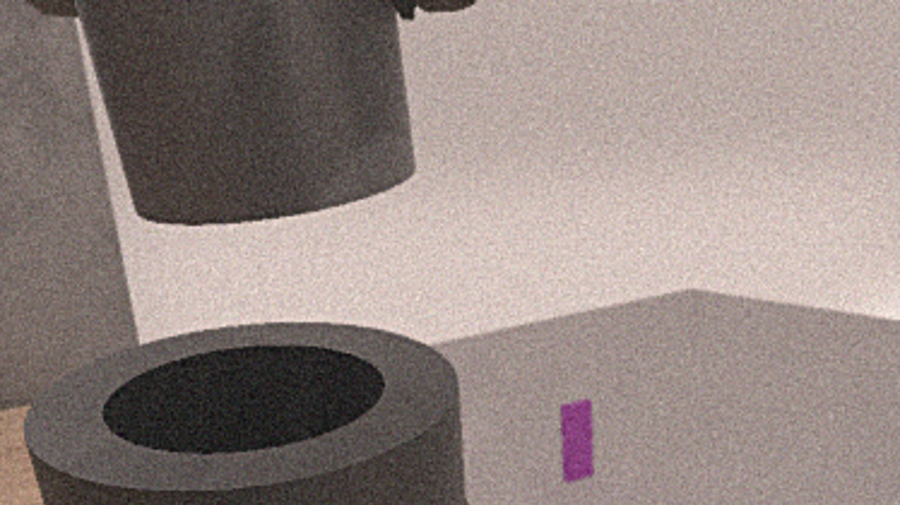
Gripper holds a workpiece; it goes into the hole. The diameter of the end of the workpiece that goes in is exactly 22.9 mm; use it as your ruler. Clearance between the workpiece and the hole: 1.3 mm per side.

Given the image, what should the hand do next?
Swing the workpiece's tail end 4° to the right, pivoting on its leading end. Move the workpiece 5.4 mm to the left and 2.5 mm away from the viewer. Then push it straight in.

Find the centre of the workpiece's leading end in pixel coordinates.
[276, 186]

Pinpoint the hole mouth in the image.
[245, 394]

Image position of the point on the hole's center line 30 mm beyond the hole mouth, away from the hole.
[180, 20]

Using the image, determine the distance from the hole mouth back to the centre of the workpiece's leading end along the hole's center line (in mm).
18.0 mm

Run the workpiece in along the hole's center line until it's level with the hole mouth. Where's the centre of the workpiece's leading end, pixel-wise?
[306, 397]

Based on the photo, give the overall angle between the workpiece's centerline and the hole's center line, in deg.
4°
